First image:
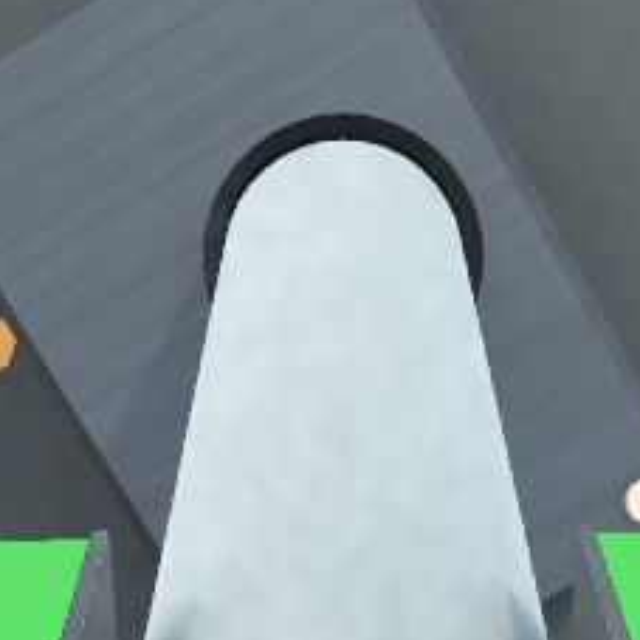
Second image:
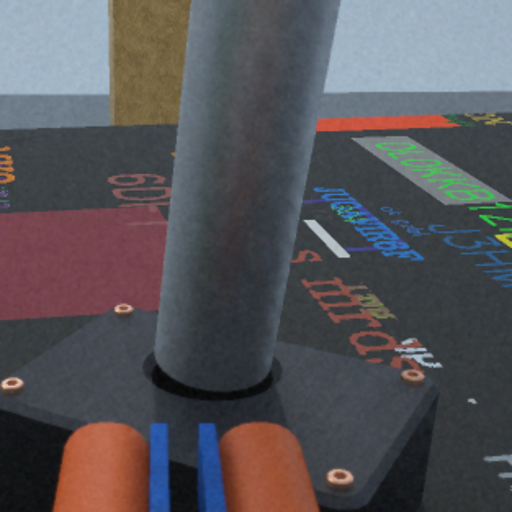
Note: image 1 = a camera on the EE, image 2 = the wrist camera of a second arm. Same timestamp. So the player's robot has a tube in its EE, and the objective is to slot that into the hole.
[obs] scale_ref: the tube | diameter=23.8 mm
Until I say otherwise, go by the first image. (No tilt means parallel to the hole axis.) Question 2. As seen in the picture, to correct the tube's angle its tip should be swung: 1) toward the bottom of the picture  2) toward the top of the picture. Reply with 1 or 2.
1
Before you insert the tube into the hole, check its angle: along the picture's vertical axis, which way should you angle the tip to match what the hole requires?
Down
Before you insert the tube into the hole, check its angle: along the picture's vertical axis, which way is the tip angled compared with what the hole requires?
Up
